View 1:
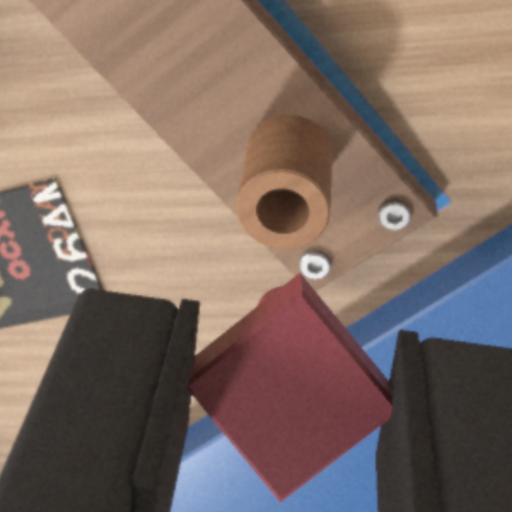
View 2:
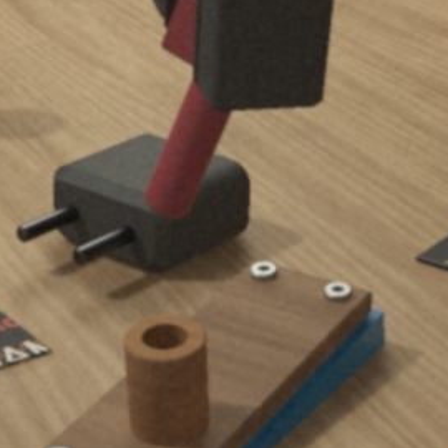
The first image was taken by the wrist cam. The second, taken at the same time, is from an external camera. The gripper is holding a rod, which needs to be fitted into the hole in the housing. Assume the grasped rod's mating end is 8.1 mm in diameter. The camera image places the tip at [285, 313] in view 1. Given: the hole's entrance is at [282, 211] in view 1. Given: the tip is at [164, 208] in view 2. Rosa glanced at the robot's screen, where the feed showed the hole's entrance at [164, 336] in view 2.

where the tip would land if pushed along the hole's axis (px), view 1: [295, 208]
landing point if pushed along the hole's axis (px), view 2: [171, 341]
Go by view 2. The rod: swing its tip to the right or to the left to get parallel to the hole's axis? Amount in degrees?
24 degrees right
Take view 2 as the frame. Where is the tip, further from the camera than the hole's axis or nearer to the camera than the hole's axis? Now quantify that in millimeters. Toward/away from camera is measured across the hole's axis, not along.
1.8 mm nearer
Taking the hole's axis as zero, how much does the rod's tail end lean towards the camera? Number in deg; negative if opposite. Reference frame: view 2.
-2
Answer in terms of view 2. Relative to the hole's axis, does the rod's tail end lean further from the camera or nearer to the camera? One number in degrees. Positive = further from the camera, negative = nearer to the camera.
2
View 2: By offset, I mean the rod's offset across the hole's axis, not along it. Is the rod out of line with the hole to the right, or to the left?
right
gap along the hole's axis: 27.1 mm
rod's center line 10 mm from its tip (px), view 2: [186, 156]
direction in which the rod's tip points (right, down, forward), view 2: [-0.35, 0.79, 0.51]
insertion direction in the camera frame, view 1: [0.15, -0.46, 0.88]
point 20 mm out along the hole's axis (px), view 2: [159, 240]
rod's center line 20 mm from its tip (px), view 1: [288, 355]
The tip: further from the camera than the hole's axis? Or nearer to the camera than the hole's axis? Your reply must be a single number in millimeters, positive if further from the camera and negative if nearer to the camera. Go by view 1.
-0.8
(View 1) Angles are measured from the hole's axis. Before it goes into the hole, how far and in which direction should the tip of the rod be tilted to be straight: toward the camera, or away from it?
24° toward the camera
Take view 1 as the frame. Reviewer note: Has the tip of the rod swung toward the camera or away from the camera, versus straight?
The tip has swung 24° away from the camera.
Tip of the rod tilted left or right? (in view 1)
Left
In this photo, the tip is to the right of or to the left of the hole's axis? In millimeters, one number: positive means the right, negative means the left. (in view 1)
1.9
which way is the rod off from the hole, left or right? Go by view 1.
right
